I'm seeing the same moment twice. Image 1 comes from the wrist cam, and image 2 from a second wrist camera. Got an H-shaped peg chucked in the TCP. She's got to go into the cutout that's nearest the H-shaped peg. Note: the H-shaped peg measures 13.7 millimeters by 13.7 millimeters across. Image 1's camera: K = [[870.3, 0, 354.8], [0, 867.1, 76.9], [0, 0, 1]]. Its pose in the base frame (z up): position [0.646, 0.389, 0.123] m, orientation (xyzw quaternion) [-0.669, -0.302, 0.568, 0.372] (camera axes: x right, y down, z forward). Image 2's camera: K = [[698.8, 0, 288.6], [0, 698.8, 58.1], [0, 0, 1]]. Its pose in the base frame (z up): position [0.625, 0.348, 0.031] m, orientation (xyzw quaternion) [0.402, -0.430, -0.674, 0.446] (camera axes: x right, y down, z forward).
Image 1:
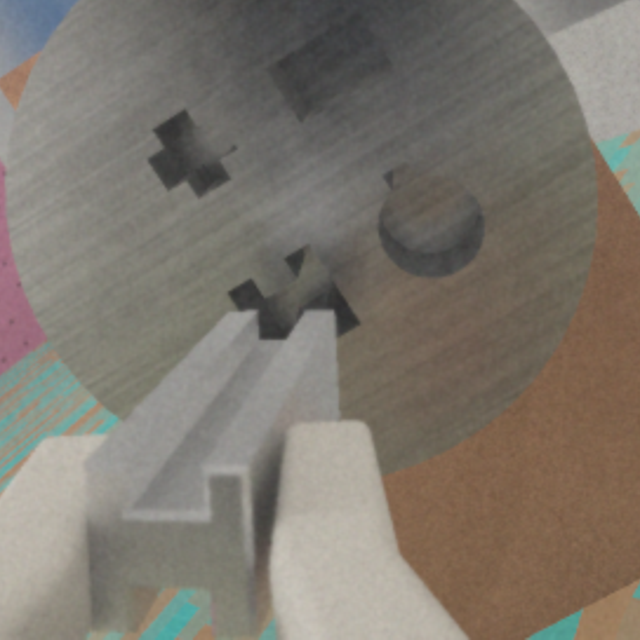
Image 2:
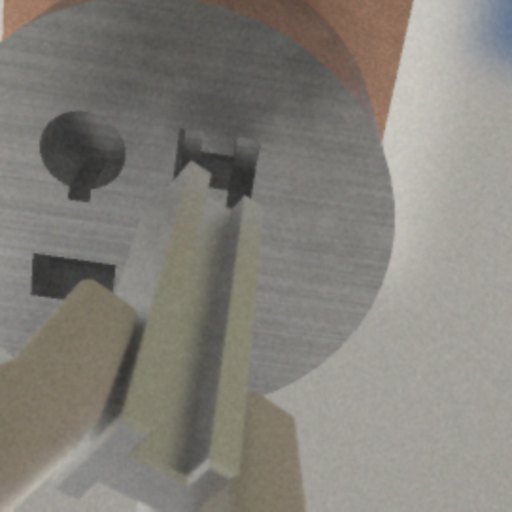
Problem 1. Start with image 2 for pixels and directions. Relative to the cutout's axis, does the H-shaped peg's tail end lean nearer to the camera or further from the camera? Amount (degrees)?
further, 7 degrees
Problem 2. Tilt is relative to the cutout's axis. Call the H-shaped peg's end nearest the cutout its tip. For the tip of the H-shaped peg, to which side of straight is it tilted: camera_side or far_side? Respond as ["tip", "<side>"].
["tip", "camera_side"]
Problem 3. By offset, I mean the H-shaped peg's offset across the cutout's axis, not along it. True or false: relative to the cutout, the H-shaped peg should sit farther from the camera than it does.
True
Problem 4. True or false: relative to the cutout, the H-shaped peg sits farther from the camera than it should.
False
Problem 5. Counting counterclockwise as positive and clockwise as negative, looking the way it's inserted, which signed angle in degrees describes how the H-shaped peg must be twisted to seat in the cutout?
29°
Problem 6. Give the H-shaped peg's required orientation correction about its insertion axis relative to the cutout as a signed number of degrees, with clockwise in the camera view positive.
-29°
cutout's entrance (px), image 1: (293, 308)
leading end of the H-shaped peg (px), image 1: (285, 362)
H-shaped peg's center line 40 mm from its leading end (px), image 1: (181, 530)
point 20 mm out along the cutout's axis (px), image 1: (273, 371)
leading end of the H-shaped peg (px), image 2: (202, 210)
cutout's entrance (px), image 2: (214, 171)
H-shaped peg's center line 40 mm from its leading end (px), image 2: (149, 452)
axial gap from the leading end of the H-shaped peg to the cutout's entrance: 16 mm
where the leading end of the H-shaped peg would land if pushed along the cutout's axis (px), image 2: (214, 165)
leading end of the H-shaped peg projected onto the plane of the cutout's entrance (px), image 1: (299, 314)
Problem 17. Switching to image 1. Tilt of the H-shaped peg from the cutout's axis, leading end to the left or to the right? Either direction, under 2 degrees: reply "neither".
right
